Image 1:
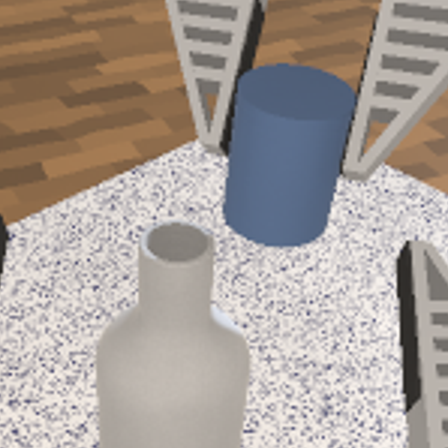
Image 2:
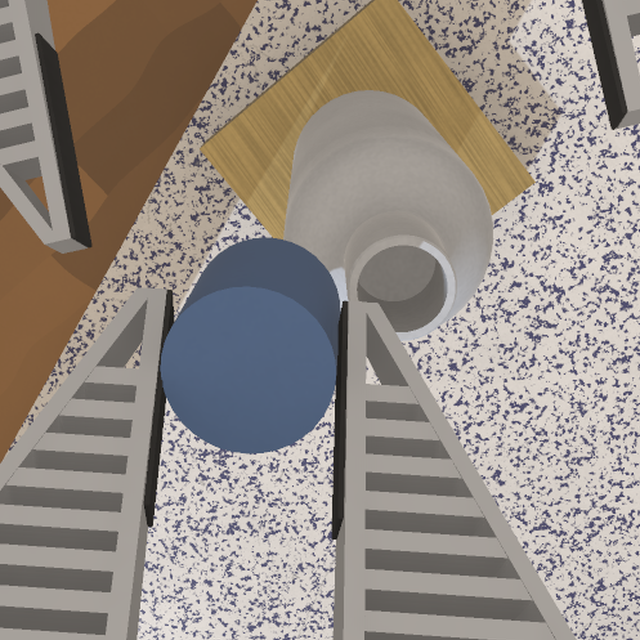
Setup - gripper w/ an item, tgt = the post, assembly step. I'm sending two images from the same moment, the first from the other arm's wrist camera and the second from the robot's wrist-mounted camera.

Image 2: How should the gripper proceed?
Tilt the item's rear end 2.2 degrees right, pivoting on its leading end. Move the item 17.8 mm right. Then push it straight on.
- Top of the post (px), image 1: (177, 241)
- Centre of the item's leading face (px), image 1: (274, 216)
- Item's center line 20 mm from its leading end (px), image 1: (292, 116)
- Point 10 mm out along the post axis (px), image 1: (178, 198)
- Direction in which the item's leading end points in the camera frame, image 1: [-0.07, 0.76, 0.65]
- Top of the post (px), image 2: (402, 289)
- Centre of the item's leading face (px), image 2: (266, 309)
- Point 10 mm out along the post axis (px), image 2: (408, 309)
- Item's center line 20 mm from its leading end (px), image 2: (251, 358)
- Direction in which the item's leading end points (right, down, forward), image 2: [0.11, -0.31, 0.94]
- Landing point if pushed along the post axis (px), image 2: (269, 289)
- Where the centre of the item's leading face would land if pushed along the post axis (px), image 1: (269, 260)
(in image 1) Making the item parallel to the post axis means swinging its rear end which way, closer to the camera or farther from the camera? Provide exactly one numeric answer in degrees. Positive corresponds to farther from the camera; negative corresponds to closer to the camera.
0.6
